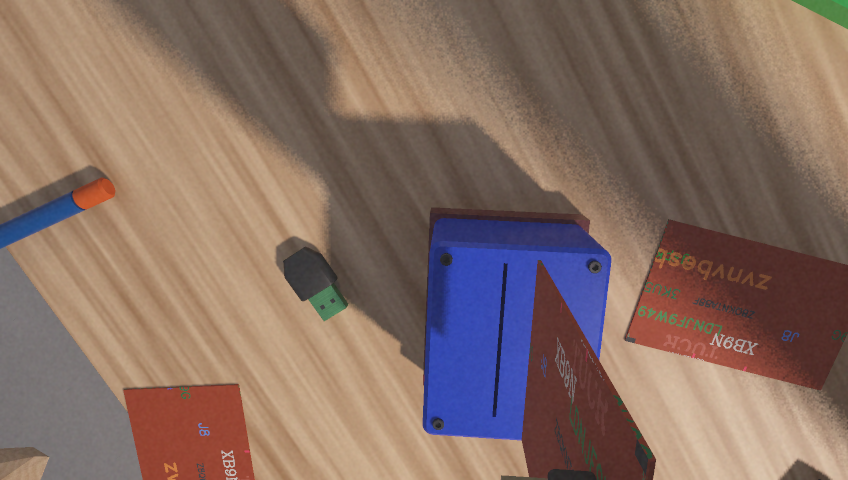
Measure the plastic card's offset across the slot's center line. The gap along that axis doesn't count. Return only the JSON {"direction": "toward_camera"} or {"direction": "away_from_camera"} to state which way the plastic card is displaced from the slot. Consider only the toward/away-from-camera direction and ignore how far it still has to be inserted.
{"direction": "toward_camera"}
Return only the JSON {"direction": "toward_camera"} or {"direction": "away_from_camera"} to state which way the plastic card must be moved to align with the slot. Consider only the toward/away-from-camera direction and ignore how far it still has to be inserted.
{"direction": "away_from_camera"}
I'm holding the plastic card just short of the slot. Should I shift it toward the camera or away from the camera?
I should shift it away from the camera.
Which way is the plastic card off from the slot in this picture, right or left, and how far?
Right, 8 mm
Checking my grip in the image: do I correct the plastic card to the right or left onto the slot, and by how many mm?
Left, 8 mm
